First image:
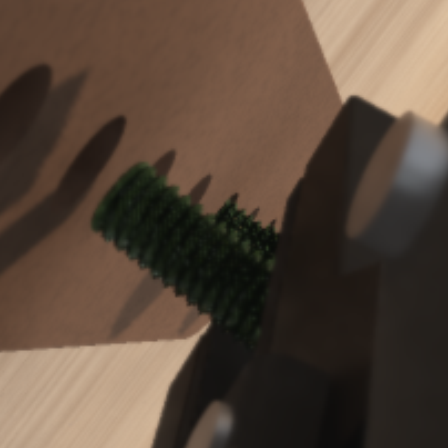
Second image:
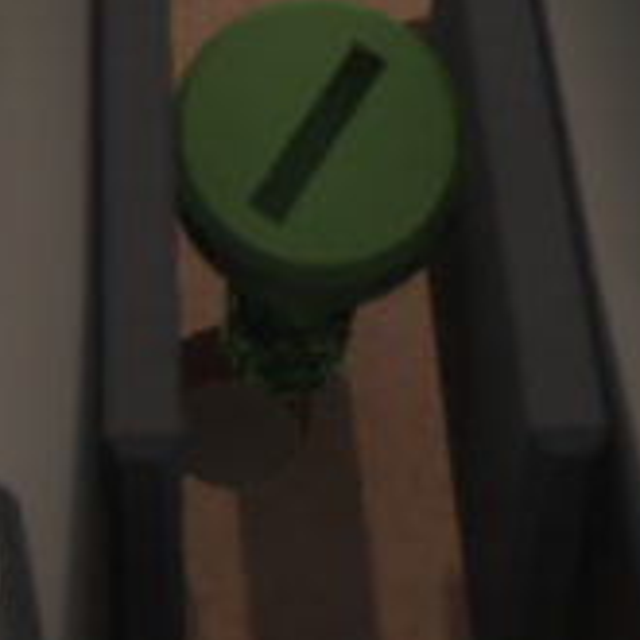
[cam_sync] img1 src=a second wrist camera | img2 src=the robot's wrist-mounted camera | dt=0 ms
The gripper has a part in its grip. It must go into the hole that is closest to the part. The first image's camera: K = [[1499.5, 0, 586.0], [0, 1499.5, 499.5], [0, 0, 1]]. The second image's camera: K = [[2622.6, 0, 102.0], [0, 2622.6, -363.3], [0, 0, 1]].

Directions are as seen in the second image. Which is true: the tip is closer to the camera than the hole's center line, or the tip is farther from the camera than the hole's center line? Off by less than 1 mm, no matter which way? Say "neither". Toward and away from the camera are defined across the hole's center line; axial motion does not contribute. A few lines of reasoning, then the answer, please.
The second image: tip at [283, 337], hole at [230, 405]
The first image: tip at [117, 194], hole at [88, 164]
Let g be the gap along the axis, d the offset away from the second image's camera, and s the offset to the right in the second image
s ≈ 1.9 mm
In the second image it looks 2.6 mm out along the axis: 0.28 g + 0.96 d - 0.03 s = 2.6
In the first image it looks 2.1 mm out along the axis: 0.97 g + 0.19 d + 0.12 s = 2.1
Solving: g = 1.5 mm, d = 2.3 mm
So: Farther
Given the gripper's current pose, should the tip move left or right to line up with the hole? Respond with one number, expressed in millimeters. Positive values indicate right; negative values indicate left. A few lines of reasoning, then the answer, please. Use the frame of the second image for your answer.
Tip at [283, 337], hole at [230, 405]
Gap along the axis ≈ 1.4 mm
Pushed straight in, it lands at [282, 348]
Its miss has a component of 49.0 px right
Scale that way ≈ 25.59 px/mm
Offset = 49.0 / 25.59 = 1.9 mm
So: -1.9
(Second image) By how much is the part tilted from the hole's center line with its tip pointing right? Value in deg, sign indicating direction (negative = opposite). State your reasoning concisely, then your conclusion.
Tip at [283, 337]
20 mm back along its center line: [313, 164]
If it were straight, that would be at [301, 143]
The difference has a component of 13.3 px right
At about 30.93 px/mm, that's 13.3 / 30.93 = 0.4 mm
Its back end leans asin(0.4 / 20) = 1° that way, so its tip points left
So: -1
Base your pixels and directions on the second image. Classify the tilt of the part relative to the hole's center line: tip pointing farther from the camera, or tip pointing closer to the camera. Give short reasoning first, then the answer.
If it were straight, the part would be seen about 18° from end-on
It's seen about 16° from end-on
Its back end leans 18 - 16 = 2° closer to the camera, so its tip points farther from the camera
So: Farther
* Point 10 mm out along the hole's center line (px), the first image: [246, 280]
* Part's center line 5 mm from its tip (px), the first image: [191, 252]
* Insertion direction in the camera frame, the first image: [-0.80, -0.59, -0.15]
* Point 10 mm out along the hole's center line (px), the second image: [233, 323]
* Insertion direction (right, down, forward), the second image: [0.03, 0.54, 0.84]
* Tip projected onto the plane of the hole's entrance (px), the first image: [95, 178]
